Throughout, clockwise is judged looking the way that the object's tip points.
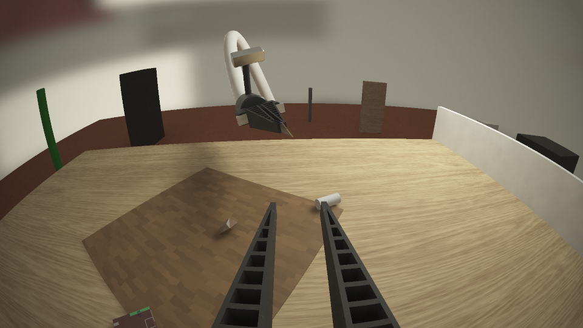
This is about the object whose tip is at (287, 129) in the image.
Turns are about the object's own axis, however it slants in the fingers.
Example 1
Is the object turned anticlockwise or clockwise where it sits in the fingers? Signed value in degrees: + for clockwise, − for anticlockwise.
24
